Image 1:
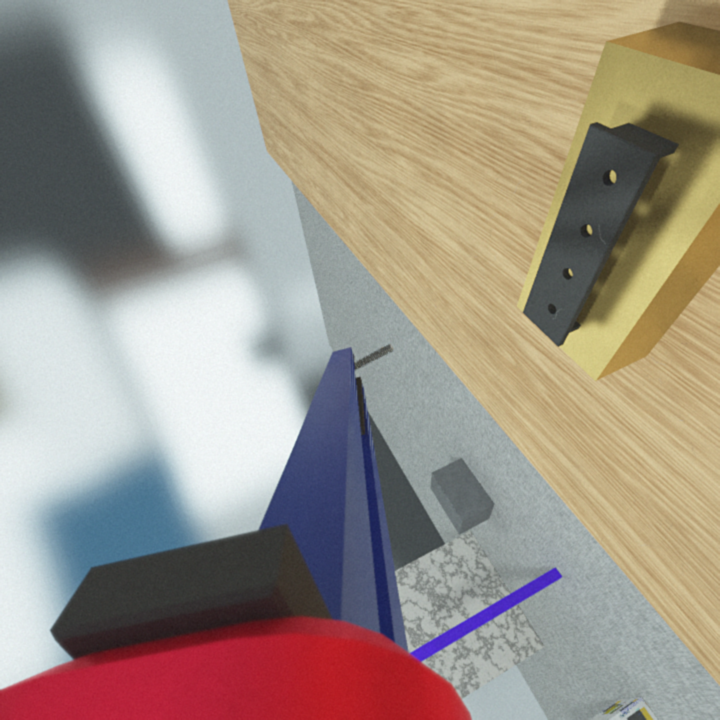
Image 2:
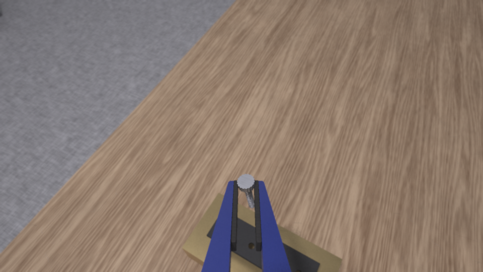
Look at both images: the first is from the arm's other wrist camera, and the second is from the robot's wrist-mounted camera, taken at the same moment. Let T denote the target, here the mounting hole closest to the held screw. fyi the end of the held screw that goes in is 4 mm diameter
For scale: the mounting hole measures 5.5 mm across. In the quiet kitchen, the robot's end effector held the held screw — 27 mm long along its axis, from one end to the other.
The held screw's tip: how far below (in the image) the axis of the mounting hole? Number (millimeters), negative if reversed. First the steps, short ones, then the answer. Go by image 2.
Tip at (252, 205), mounting hole at (251, 245)
Gap along the axis ≈ 88.7 mm
Pushed straight in, it lands at (250, 245)
Its miss has a component of 0.4 px up in the image
Scale that way ≈ 1.19 px/mm
Offset = 0.4 / 1.19 = 0.3 mm
So: -0.3

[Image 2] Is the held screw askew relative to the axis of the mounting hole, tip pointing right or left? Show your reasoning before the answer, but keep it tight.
Tip at (252, 205)
20 mm back along its center line: (247, 187)
If it were straight, that would be at (252, 191)
The difference has a component of 5.2 px left
At about 1.82 px/mm, that's 5.2 / 1.82 = 2.9 mm
Its tail end leans asin(2.9 / 20) = 8° that way, so its tip points right
So: right

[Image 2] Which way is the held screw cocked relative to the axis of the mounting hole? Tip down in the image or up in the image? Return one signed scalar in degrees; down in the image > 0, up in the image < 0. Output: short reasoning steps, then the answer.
Tip at (252, 205)
20 mm back along its center line: (247, 187)
If it were straight, that would be at (252, 191)
The difference has a component of 3.6 px up in the image
At about 1.67 px/mm, that's 3.6 / 1.67 = 2.2 mm
Its tail end leans asin(2.2 / 20) = 6° that way, so its tip points down in the image
So: 6

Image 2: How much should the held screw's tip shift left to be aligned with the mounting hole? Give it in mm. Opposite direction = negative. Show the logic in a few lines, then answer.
Tip at (252, 205), mounting hole at (251, 245)
Gap along the axis ≈ 88.7 mm
Pushed straight in, it lands at (250, 245)
Its miss has a component of 1.0 px left
Scale that way ≈ 1.15 px/mm
Offset = 1.0 / 1.15 = 0.9 mm
So: -0.9

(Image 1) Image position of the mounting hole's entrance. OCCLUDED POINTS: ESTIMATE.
(567, 273)

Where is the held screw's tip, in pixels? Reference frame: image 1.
(391, 347)

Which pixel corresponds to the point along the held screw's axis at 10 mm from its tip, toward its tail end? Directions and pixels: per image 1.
(369, 358)

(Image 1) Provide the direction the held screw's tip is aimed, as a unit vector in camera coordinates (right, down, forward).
[0.89, -0.46, 0.04]

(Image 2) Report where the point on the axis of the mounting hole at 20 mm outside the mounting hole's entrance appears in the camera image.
(251, 239)

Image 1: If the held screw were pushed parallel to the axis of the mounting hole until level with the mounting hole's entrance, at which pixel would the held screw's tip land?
(566, 275)
